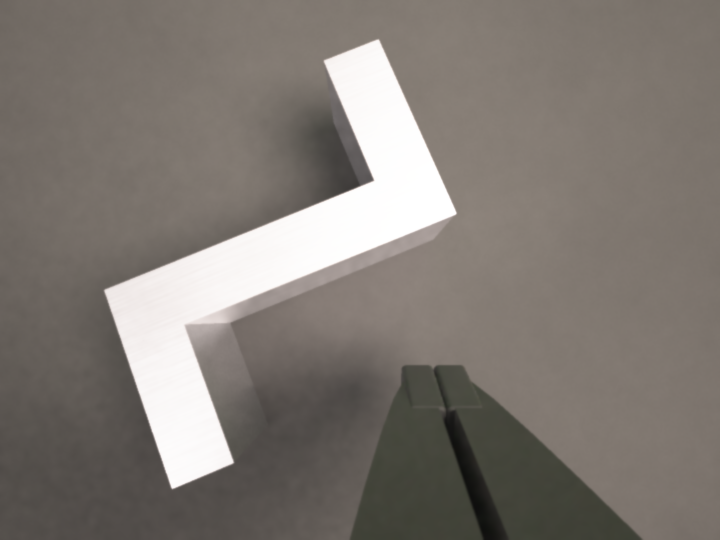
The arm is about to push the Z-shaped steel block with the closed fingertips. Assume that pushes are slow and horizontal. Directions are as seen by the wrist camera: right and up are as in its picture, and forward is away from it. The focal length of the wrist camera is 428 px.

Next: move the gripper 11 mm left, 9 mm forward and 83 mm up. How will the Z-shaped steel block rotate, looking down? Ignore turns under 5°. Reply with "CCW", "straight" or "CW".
CCW
